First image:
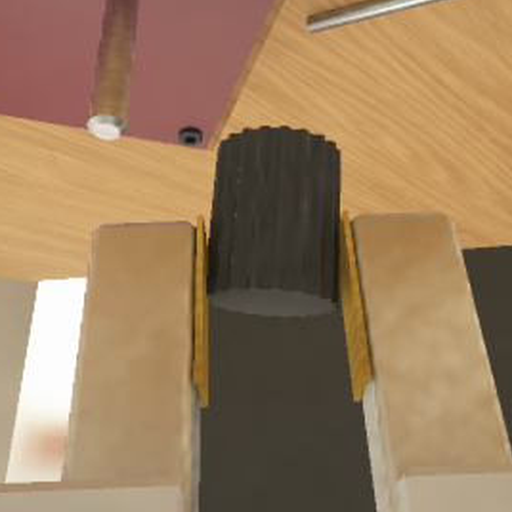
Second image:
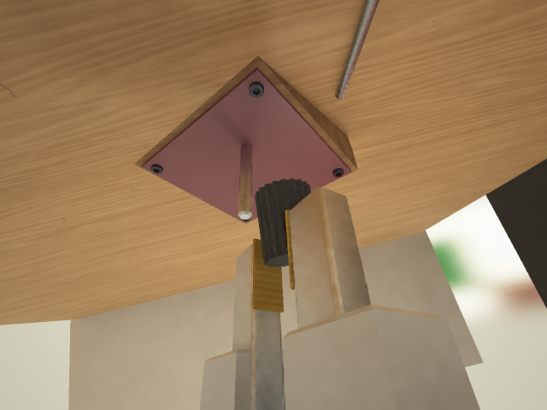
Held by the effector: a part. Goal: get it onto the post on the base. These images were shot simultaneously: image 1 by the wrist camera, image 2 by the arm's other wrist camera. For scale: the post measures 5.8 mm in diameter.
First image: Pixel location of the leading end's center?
(279, 153)
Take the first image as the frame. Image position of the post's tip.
(106, 131)
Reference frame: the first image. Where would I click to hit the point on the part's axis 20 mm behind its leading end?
(271, 285)
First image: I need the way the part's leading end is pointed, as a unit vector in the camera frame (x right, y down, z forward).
[0.07, -0.92, 0.39]
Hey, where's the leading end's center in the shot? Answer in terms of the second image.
(282, 192)
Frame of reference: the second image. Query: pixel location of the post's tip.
(244, 216)
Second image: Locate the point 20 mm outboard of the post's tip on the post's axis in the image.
(243, 263)
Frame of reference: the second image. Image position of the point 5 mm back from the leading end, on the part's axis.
(285, 206)
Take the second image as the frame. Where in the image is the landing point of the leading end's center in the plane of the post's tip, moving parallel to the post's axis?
(281, 181)
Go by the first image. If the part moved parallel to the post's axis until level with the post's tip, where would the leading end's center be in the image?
(277, 129)
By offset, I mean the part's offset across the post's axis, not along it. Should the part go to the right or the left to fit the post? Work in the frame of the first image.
It should go to the left.
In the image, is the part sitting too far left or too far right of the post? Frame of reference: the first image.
Right
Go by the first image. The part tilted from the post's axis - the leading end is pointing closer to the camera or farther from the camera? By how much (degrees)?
Closer, 12 degrees
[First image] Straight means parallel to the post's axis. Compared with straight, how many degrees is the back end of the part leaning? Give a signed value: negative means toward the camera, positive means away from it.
+12°
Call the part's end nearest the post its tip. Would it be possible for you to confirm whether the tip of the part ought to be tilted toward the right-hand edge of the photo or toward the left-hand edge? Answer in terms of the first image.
It ought to be tilted toward the left-hand edge.
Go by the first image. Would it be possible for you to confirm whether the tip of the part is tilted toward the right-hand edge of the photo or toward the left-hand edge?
It is tilted toward the right-hand edge.
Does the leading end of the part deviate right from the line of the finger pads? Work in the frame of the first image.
Yes
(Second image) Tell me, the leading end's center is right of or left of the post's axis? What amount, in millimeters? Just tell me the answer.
Right, 13.7 mm
